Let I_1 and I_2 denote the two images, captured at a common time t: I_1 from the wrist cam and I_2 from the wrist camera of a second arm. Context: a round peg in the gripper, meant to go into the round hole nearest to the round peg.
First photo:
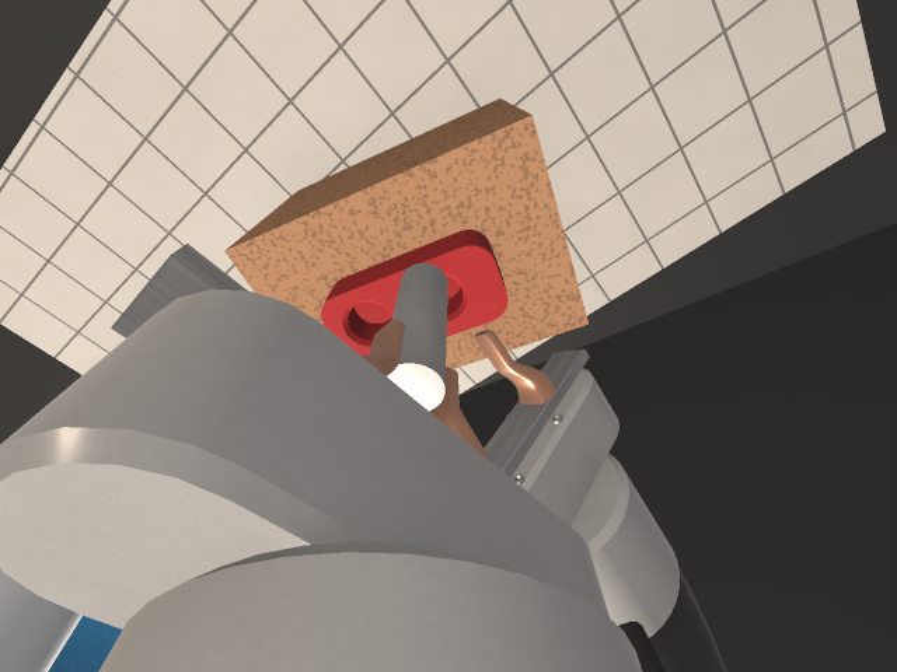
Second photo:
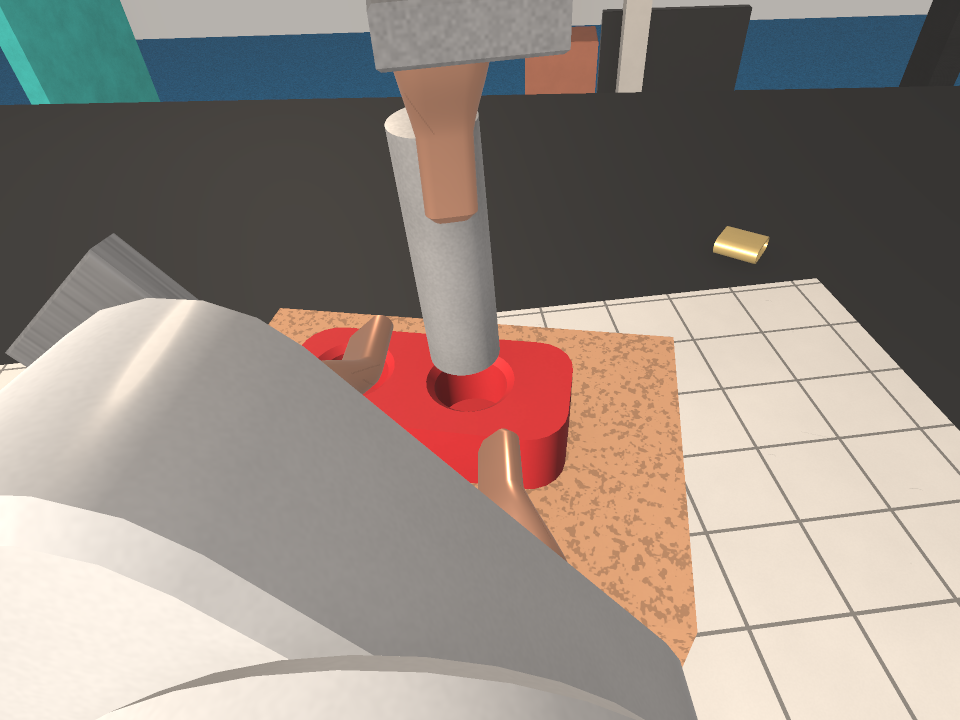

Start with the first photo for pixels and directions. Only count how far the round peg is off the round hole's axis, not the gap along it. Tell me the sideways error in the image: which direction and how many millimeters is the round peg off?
Left, 6.8 mm
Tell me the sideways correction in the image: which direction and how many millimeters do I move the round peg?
Right, 6.8 mm
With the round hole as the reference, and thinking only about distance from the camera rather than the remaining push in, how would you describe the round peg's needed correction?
Further from the camera
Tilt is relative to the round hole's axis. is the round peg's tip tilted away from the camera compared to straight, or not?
no
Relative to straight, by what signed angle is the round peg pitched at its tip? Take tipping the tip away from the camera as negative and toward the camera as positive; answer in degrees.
+2°
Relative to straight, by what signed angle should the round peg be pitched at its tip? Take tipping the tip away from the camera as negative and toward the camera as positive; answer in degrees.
-2°
